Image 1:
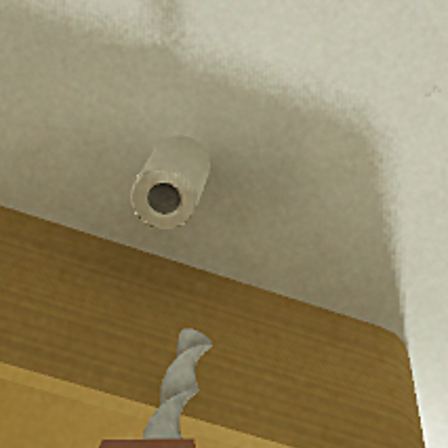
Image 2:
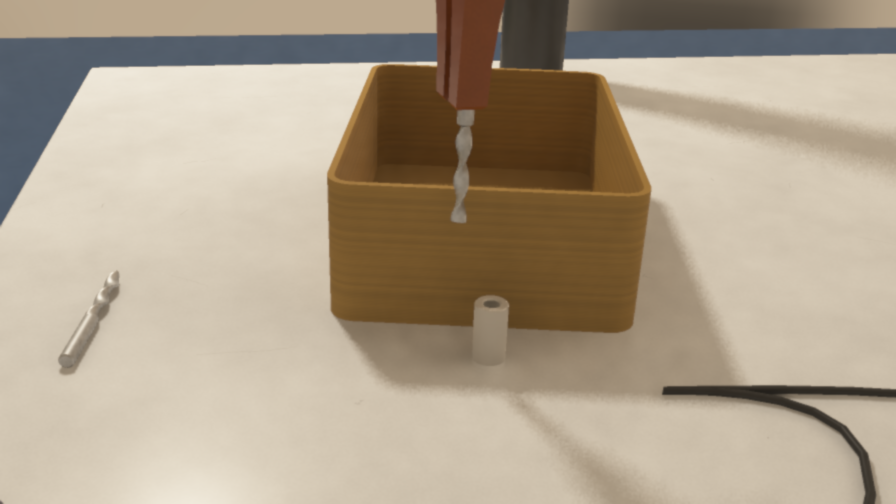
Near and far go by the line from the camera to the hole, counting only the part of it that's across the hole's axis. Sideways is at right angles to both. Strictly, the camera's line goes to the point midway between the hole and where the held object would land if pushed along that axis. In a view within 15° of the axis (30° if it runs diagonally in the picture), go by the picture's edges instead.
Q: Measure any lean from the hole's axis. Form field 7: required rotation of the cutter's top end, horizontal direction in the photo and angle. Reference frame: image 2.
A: Left, 2°

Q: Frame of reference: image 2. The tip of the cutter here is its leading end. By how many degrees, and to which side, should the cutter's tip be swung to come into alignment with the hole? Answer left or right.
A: 2 degrees, right

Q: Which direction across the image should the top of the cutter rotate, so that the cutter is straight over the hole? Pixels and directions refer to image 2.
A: Left

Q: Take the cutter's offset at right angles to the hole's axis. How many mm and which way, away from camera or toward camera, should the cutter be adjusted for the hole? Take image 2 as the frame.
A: 10.3 mm toward the camera.

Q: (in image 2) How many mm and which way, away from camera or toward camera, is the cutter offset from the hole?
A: 10.3 mm away from the camera.

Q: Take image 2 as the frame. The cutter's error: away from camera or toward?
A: Away from the camera.

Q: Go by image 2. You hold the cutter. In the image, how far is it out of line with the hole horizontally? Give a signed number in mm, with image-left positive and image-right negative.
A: +12.0 mm

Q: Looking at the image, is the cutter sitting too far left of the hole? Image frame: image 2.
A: Yes
